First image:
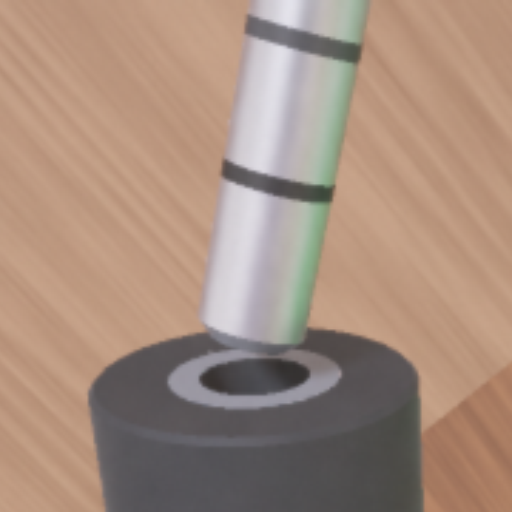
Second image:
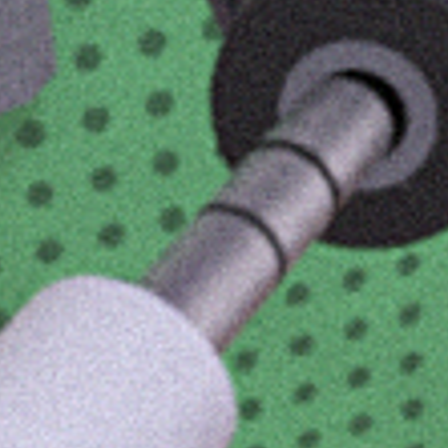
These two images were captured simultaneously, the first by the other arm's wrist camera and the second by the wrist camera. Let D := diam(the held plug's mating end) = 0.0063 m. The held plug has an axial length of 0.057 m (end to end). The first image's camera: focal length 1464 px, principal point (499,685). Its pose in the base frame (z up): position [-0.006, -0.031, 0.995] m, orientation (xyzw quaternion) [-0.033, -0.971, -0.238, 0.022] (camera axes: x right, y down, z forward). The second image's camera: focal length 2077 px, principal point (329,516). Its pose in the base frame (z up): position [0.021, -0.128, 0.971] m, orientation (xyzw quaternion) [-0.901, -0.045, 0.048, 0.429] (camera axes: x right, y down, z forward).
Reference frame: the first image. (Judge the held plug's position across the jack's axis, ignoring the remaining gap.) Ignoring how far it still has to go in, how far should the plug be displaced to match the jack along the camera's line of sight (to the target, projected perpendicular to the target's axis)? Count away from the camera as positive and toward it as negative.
+1.2 mm

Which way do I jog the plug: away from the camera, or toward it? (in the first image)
away

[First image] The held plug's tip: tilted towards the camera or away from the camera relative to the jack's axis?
Towards

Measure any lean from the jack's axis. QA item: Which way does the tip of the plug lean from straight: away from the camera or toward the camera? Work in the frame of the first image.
The tip leans 4° toward the camera.

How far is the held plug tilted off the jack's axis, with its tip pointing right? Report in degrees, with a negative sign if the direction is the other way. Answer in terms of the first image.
-15

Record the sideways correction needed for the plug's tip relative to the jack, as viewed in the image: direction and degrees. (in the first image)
Right, 15°

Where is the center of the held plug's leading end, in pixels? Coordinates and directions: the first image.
(248,342)

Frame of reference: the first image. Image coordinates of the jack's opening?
(255,376)

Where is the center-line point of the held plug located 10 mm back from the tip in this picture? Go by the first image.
(280,169)

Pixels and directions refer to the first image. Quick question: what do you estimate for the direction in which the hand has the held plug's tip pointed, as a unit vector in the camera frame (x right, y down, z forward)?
[-0.25, 0.88, 0.41]

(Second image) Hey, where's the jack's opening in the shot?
(357,116)

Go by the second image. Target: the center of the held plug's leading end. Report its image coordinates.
(351,115)

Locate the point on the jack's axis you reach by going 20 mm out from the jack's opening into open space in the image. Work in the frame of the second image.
(301,258)

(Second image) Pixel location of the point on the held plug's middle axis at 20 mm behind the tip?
(209,282)

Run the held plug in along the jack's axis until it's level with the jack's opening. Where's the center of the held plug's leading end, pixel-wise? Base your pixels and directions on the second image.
(357,99)

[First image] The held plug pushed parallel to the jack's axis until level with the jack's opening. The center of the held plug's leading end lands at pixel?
(252,383)
